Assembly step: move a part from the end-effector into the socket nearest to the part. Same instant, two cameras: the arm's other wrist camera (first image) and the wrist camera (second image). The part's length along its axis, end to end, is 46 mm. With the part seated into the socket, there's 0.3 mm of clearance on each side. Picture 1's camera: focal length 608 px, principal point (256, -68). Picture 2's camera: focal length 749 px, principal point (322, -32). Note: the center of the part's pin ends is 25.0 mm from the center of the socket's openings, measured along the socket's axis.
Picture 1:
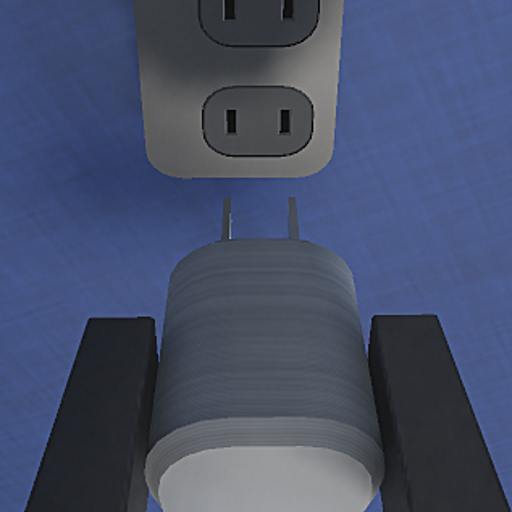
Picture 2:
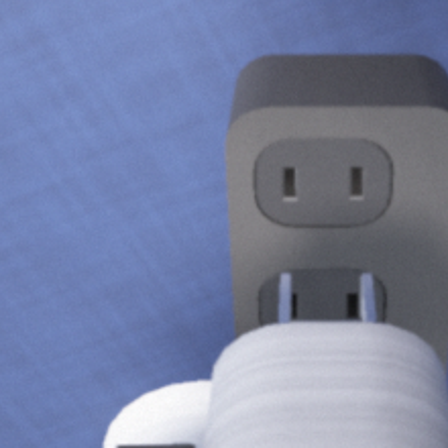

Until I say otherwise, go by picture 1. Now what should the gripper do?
It's lined up and straight, so guide it straight in.
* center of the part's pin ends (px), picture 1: (259, 207)
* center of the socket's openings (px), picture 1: (257, 122)
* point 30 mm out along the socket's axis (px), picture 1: (260, 229)
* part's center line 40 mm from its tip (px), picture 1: (264, 442)
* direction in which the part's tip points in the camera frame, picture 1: [-0.01, -0.39, 0.92]
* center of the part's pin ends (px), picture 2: (326, 286)
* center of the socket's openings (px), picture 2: (323, 183)
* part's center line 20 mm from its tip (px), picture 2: (328, 403)
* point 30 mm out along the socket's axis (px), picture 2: (326, 312)
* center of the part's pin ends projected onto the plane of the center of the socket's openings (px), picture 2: (323, 183)
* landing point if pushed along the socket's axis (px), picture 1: (257, 122)
